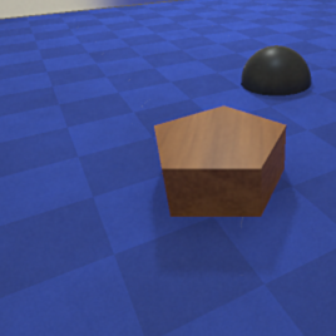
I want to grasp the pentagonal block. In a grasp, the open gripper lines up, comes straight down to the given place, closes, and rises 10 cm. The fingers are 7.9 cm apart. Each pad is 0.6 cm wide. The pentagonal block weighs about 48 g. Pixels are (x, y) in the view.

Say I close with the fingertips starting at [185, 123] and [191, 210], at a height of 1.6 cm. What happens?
It's held firmly, and lifts cleanly.
